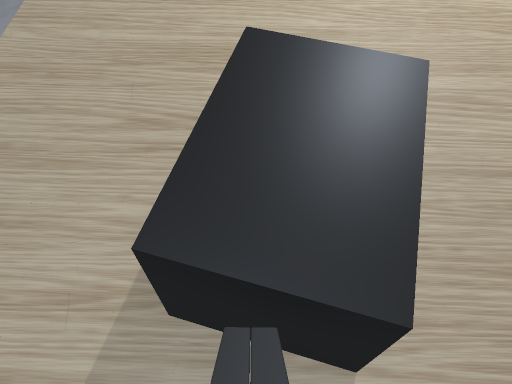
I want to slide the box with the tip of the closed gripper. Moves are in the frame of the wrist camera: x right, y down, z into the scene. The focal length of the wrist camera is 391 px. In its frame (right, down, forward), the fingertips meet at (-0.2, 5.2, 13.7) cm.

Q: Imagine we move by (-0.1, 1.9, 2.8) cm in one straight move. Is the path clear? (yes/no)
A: yes

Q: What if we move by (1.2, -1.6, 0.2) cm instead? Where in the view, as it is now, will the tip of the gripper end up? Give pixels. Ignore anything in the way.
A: (283, 292)

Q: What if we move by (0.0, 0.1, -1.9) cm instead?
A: (249, 365)

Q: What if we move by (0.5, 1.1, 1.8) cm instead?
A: (264, 350)

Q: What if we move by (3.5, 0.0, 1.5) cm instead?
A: (341, 324)
